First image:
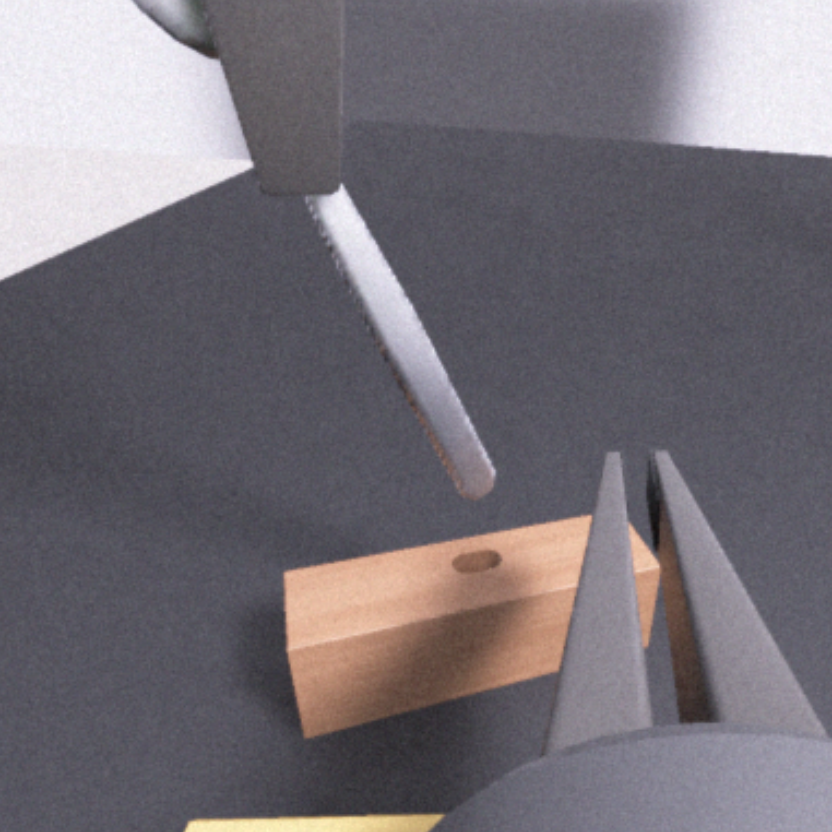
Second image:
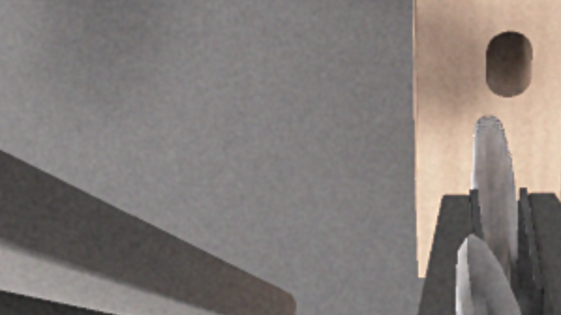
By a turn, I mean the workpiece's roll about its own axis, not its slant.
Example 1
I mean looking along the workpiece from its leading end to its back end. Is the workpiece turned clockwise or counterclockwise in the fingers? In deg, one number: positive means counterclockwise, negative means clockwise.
-14
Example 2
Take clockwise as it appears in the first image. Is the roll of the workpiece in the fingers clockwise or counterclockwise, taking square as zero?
Counterclockwise
